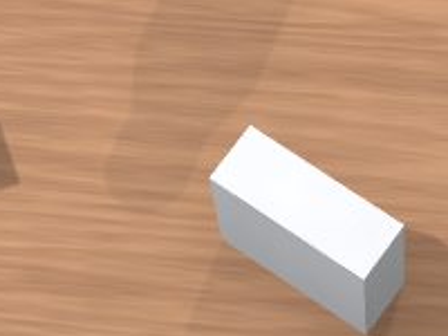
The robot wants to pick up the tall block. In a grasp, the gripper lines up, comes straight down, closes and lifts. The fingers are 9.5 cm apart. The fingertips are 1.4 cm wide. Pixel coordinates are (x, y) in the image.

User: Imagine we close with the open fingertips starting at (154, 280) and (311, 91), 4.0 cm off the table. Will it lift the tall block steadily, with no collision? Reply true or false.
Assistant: true
